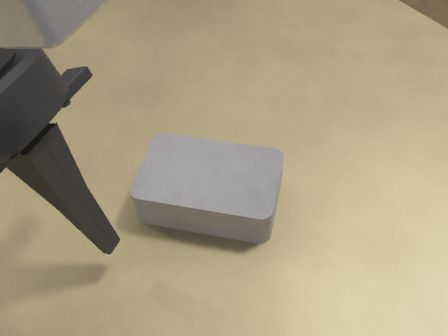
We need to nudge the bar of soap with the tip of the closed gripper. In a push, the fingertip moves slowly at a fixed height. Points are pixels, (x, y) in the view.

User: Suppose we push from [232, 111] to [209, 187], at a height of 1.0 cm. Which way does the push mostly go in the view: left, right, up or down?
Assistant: down

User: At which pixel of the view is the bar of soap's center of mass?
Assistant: [209, 185]

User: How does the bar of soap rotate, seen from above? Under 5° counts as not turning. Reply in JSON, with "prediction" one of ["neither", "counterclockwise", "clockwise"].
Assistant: {"prediction": "neither"}
